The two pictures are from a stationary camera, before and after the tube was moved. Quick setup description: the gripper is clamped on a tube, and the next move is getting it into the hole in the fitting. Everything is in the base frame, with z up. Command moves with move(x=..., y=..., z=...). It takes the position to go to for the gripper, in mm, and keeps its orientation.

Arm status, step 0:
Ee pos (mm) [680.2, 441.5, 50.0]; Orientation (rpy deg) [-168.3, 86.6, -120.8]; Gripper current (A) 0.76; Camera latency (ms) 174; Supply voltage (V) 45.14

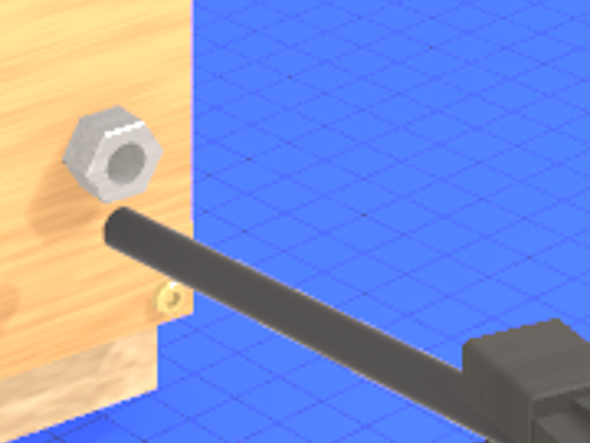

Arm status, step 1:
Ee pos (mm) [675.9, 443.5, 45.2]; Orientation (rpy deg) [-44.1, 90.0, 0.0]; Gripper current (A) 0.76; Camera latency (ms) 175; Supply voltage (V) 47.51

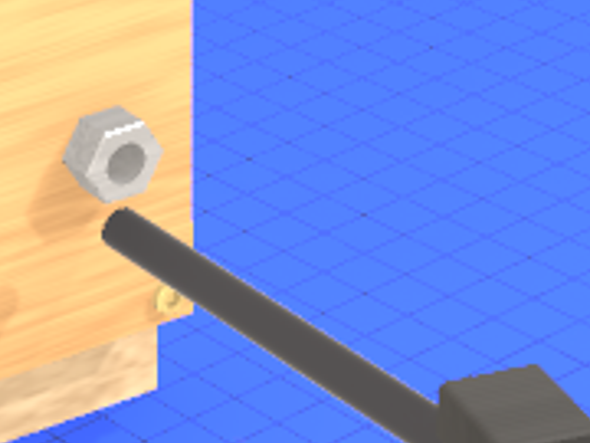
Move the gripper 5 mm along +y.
move(x=675.9, y=448.5, z=45.2)

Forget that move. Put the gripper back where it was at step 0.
move(x=680.2, y=441.5, z=50.0)
